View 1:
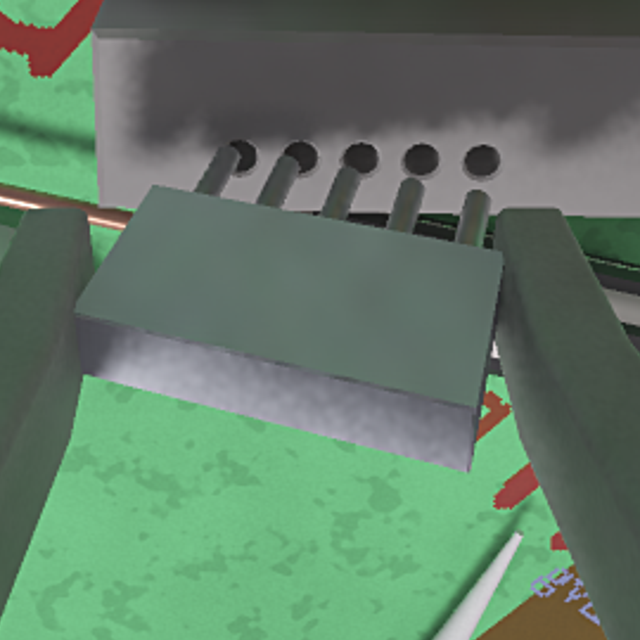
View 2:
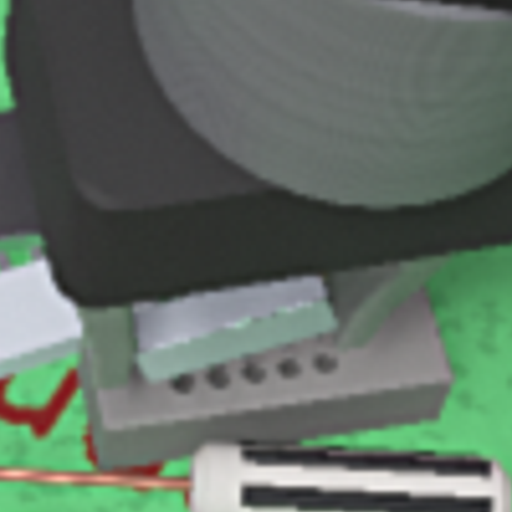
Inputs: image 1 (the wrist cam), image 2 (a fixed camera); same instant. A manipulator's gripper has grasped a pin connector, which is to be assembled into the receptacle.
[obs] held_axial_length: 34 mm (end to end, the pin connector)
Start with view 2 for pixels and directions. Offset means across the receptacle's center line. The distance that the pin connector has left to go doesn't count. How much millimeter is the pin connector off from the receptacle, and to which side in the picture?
2.4 mm to the left
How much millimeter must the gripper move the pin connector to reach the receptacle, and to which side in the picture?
2.4 mm to the right
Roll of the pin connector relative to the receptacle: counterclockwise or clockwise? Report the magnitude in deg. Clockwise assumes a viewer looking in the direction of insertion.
counterclockwise, 1°
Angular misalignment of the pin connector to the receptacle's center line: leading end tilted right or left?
right
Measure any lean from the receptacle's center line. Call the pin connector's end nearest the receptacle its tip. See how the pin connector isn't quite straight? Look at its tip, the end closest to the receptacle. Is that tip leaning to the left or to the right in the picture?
Right
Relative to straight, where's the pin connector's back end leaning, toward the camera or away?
It's leaning toward the camera.
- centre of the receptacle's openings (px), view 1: (361, 160)
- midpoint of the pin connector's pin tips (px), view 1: (349, 176)
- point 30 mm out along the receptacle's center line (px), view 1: (384, 298)
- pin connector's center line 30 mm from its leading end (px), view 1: (275, 357)
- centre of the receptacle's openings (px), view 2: (254, 372)
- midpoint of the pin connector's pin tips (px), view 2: (247, 353)
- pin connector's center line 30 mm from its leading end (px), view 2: (226, 313)
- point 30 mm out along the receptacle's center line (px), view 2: (272, 301)
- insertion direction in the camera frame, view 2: [-0.07, 0.49, 0.87]
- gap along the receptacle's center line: 6.7 mm
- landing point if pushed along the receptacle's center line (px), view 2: (243, 368)
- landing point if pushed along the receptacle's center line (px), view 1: (345, 151)
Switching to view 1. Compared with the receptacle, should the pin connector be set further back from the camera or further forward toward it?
Further back
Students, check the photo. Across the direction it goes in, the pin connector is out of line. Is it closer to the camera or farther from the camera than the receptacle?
Closer
